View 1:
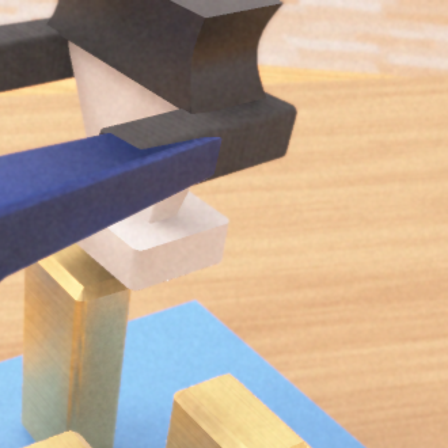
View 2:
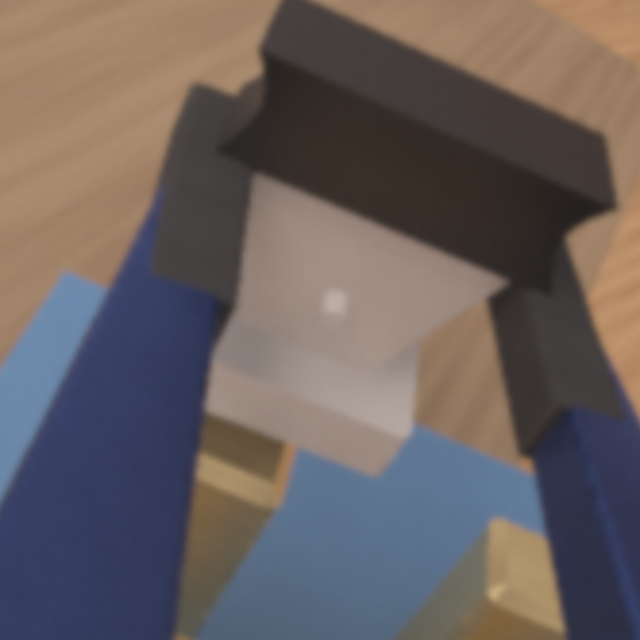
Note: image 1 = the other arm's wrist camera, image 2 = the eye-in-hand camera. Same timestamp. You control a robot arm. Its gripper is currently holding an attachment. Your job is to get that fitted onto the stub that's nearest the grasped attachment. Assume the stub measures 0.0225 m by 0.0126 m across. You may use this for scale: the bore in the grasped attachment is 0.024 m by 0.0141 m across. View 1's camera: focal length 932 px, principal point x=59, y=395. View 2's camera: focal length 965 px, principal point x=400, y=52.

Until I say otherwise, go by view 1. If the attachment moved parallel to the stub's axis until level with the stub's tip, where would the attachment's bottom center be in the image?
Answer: x=127, y=261
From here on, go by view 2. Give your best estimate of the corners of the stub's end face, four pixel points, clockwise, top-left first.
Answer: x=160, y=373, x=289, y=429, x=274, y=484, x=136, y=426
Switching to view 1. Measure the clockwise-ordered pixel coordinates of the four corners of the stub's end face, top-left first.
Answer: x=35, y=239, x=72, y=229, x=122, y=275, x=83, y=287
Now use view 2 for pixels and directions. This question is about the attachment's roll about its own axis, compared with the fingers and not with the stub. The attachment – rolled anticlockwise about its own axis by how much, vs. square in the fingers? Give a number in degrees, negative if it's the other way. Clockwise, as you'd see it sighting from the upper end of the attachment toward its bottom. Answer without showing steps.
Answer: -8
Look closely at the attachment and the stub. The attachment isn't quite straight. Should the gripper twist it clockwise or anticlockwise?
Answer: clockwise
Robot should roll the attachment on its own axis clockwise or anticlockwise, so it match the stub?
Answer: clockwise
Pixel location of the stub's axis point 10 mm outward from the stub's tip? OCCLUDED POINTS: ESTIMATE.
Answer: x=243, y=378
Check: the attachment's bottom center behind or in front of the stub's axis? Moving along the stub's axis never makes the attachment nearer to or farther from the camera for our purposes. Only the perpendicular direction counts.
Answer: behind
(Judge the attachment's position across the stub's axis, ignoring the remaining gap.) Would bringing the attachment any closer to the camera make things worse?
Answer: No
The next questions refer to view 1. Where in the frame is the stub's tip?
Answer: x=77, y=257
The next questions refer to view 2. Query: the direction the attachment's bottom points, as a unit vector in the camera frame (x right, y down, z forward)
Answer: [-0.42, 0.78, 0.46]
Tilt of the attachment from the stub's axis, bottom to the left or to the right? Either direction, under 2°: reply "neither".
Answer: neither
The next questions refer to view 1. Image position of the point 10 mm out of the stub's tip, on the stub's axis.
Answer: x=80, y=211
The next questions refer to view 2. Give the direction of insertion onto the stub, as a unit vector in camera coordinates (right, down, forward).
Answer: [-0.42, 0.78, 0.46]
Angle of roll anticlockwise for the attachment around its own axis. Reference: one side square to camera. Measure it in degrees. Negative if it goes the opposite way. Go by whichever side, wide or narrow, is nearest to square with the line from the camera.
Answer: +12
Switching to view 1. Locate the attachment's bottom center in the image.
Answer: x=130, y=237
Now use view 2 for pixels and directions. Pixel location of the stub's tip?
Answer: x=216, y=427
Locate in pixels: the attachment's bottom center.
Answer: x=284, y=372
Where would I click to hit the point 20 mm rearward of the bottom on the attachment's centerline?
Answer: x=344, y=270
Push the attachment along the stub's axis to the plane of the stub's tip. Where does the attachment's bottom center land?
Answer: x=270, y=397
